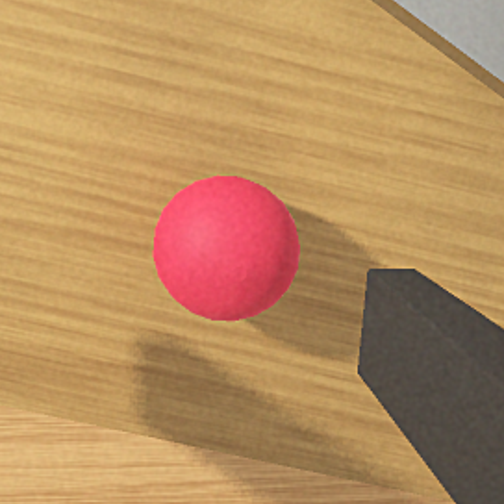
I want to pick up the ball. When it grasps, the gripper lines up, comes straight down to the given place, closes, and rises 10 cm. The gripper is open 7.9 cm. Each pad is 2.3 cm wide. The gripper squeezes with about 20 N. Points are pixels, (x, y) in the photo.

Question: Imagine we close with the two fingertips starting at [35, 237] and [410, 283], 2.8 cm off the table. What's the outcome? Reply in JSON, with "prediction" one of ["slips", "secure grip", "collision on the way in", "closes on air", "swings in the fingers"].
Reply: {"prediction": "slips"}
